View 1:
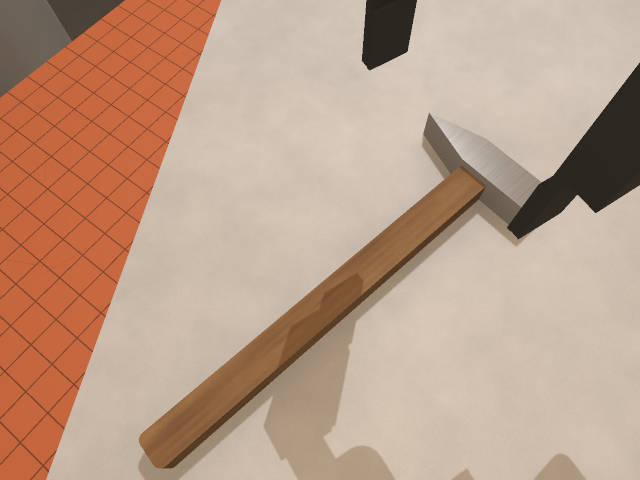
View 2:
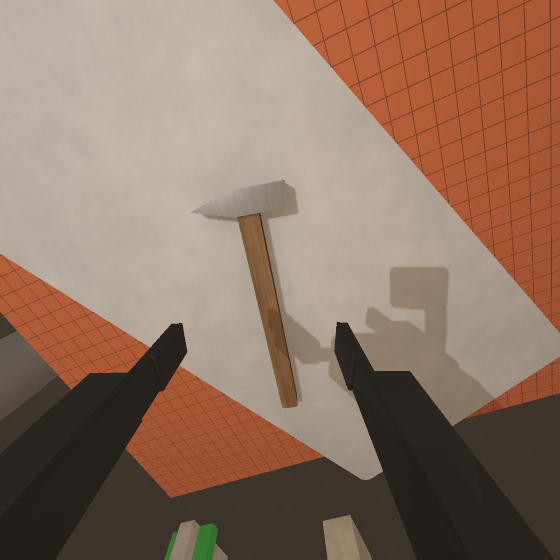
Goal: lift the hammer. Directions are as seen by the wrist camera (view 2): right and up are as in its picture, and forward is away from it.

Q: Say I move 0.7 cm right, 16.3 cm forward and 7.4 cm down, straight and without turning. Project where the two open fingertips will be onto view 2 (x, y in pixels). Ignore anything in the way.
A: (245, 362) and (309, 362)

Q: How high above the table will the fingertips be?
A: -1.3 cm

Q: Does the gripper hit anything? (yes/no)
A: yes

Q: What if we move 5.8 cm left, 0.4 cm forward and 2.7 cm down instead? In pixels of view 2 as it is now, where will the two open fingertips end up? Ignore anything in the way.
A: (83, 384) and (228, 383)
